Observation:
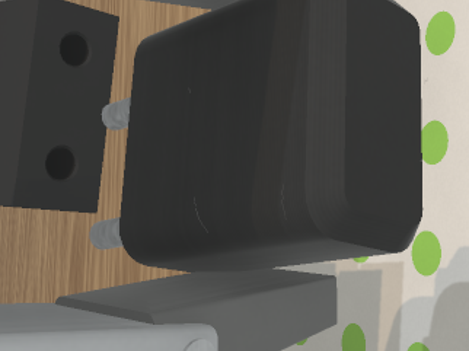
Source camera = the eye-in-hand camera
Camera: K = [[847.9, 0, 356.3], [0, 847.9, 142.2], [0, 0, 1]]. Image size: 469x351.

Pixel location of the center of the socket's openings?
(69, 106)
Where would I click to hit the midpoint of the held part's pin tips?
(105, 175)
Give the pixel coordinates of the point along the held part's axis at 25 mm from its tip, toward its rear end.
(213, 148)
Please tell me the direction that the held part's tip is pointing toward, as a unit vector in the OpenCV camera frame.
[-0.77, 0.18, 0.61]
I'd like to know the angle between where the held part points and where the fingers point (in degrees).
91
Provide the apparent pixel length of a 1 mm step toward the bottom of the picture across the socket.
6.1
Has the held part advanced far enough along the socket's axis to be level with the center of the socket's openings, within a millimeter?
No
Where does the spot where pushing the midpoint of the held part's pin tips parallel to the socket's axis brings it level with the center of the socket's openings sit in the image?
(67, 174)
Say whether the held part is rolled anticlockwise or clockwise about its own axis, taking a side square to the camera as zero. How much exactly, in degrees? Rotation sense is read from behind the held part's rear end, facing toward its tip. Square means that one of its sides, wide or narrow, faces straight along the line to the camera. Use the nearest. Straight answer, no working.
24° clockwise
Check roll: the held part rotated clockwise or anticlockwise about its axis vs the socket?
Clockwise
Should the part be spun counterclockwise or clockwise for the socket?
Counterclockwise
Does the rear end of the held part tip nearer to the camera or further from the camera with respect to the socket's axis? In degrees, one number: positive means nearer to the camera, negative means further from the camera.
-1
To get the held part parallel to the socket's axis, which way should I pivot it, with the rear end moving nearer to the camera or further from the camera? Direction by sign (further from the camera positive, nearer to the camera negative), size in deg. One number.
-1
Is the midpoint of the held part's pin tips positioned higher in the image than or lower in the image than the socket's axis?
Lower
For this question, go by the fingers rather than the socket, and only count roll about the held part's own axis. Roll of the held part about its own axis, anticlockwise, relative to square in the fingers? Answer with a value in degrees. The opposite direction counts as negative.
-14
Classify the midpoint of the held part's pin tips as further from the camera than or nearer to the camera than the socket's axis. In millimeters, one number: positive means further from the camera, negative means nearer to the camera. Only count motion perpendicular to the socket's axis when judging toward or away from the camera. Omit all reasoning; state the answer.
-0.6
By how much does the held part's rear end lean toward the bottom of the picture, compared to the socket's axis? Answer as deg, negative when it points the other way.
-10
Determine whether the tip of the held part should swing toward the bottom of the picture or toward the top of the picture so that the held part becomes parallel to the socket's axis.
Up
